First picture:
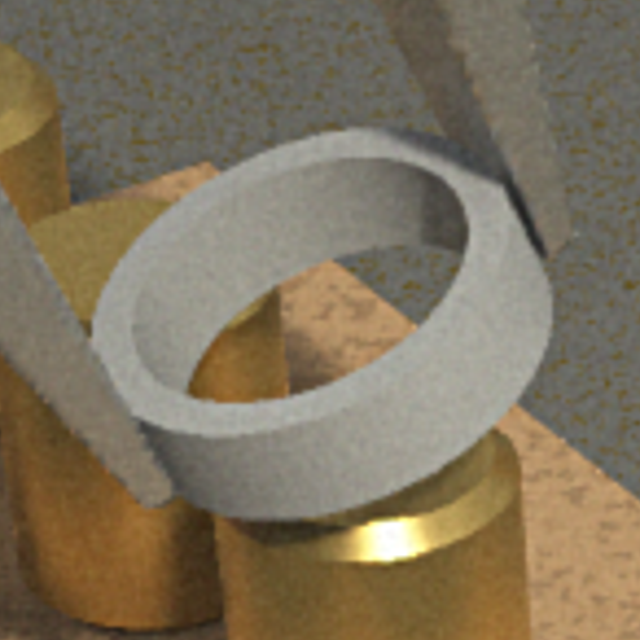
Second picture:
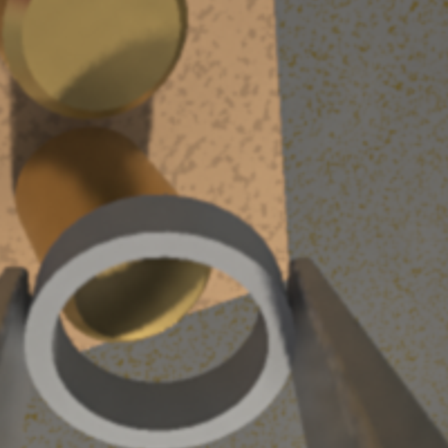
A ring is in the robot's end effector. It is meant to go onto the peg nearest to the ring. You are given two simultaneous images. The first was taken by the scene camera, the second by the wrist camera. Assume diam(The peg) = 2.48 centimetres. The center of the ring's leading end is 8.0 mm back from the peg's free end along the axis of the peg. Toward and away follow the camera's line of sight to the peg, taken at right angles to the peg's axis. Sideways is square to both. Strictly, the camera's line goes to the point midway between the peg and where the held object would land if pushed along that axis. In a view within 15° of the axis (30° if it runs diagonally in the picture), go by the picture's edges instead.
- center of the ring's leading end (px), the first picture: [347, 365]
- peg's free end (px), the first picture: [364, 454]
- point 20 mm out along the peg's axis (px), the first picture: [346, 241]
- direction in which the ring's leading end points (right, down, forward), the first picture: [0.21, 0.65, 0.73]
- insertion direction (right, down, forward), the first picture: [-0.07, 0.81, 0.59]
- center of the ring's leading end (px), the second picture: [159, 303]
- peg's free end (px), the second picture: [142, 280]
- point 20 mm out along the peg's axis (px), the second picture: [195, 361]
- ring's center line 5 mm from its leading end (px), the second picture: [160, 325]
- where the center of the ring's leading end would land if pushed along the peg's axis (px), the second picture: [140, 273]
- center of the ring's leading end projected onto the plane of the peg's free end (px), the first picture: [355, 449]
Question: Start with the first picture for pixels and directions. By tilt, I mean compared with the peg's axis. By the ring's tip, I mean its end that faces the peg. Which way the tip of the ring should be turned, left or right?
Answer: It should be turned to the left.
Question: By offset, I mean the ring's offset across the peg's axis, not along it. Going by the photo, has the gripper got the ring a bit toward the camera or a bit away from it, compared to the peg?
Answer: A bit away from the camera, 1.0 mm.
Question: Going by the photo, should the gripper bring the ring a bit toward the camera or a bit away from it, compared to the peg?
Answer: A bit toward the camera, 1.0 mm.
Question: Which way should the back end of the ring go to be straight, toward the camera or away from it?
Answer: Away from the camera, by 8°.
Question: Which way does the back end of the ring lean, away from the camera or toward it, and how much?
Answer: Toward the camera, 8 degrees.
